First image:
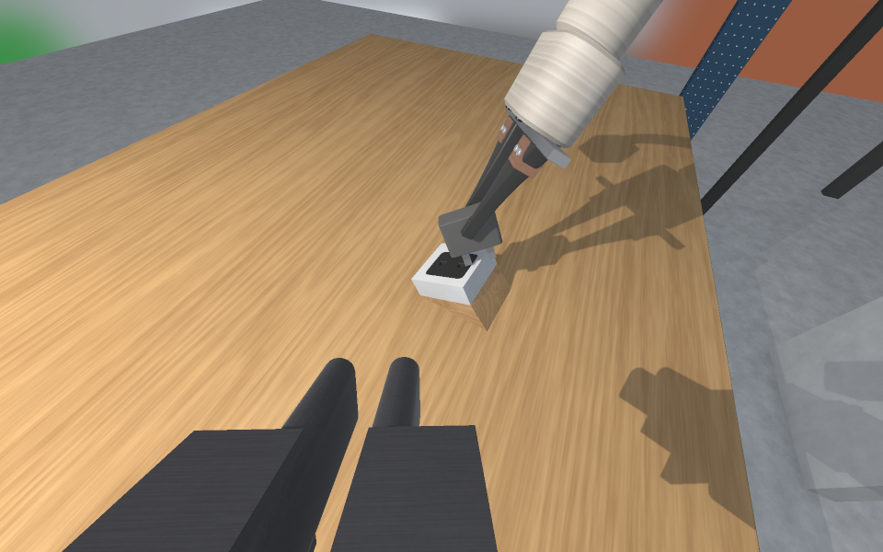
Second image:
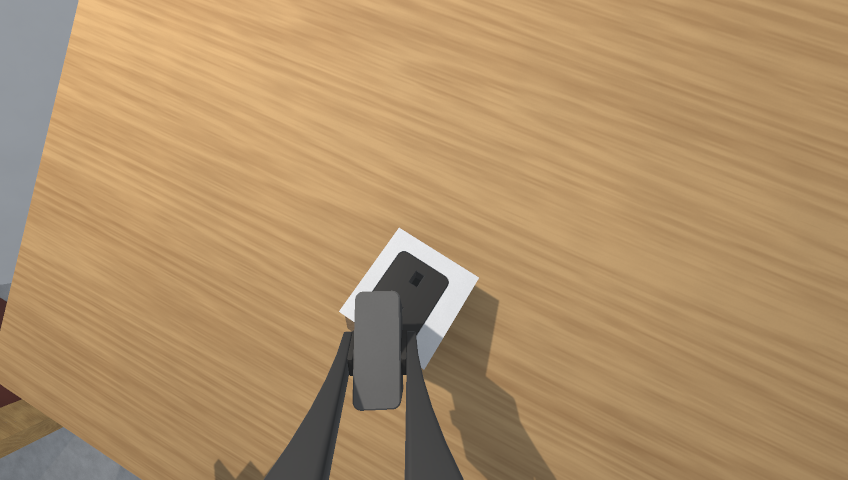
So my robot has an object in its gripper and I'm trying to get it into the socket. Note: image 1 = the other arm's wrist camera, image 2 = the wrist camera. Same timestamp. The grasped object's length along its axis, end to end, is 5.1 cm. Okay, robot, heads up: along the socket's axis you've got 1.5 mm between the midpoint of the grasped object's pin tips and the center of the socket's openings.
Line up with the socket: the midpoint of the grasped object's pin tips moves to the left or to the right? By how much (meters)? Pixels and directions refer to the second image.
0.010 m right
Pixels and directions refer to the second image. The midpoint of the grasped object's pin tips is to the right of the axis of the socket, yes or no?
no
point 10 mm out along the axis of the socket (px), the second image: [406, 291]
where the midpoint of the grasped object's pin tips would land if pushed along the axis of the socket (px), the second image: [386, 346]
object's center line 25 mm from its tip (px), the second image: [382, 347]
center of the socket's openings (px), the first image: [451, 264]
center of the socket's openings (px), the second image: [406, 294]
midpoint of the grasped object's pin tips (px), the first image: [480, 260]
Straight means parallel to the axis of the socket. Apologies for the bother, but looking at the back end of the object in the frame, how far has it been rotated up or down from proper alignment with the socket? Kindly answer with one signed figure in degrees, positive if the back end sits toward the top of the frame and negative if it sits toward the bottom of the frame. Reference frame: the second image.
-2°
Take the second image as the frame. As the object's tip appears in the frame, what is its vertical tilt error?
Tip tilted up
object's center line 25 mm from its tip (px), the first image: [473, 238]
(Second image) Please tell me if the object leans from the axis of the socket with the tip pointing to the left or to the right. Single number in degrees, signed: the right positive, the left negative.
1
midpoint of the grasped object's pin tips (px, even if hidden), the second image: [386, 346]
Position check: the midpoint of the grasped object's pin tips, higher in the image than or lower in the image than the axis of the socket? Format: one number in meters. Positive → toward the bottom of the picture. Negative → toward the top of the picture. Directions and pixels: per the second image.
0.028
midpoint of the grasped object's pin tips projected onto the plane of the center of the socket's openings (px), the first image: [481, 262]
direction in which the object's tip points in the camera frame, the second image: [-0.03, 0.29, 0.96]
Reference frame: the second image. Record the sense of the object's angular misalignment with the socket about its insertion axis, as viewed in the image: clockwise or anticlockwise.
anticlockwise
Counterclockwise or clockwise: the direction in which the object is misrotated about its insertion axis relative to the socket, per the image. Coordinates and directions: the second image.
counterclockwise
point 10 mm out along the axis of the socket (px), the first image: [447, 256]
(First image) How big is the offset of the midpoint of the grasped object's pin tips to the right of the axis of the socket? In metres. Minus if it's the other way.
0.026
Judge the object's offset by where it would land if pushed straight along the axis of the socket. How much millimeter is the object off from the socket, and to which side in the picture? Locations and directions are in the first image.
26 mm to the right
